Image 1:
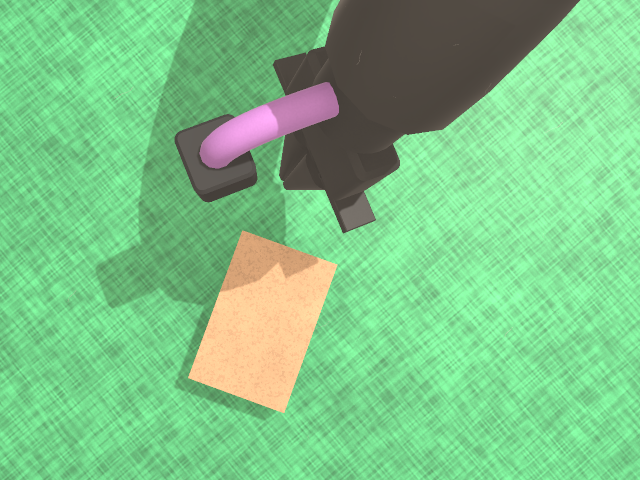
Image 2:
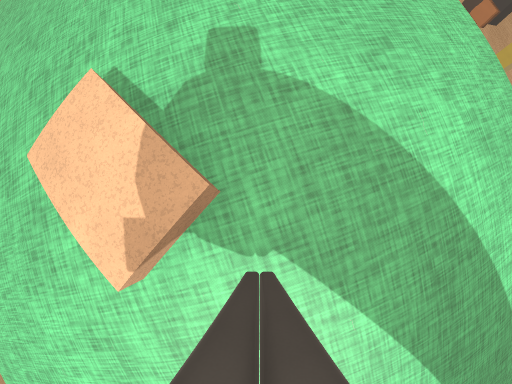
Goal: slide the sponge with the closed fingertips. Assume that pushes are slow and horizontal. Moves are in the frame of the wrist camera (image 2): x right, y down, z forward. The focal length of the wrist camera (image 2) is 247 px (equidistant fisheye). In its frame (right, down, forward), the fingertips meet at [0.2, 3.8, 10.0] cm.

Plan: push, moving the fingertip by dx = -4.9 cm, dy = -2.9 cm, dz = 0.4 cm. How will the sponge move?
It slides along with almost no turn.
